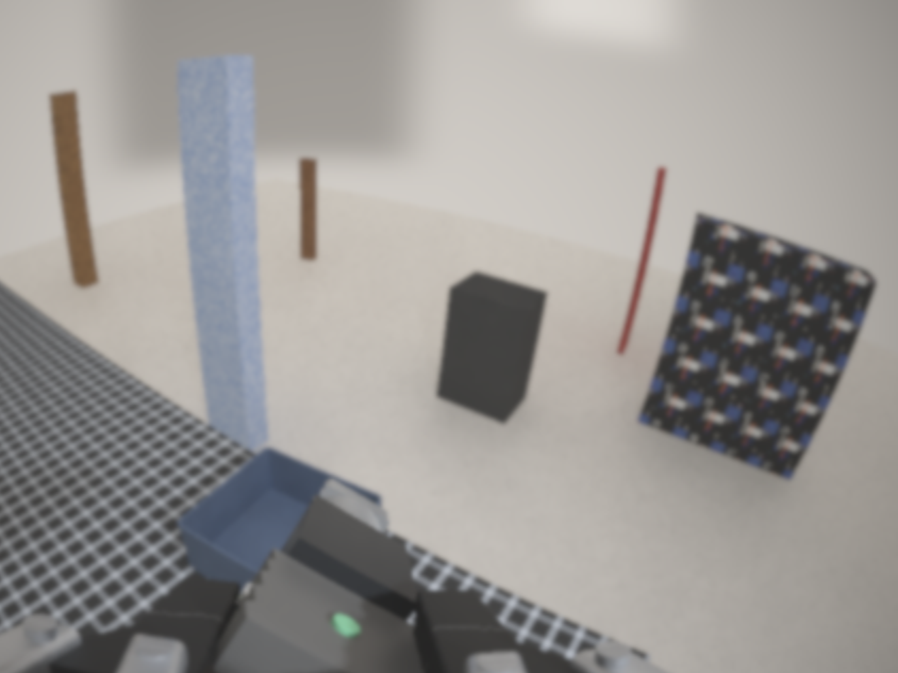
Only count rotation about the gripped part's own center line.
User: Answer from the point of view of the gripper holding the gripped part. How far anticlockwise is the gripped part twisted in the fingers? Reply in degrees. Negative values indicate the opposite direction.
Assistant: -28
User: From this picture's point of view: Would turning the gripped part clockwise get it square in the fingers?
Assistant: no
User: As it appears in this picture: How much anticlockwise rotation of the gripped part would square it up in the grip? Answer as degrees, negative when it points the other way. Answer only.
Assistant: +28
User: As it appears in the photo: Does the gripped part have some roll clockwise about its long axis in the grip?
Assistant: yes
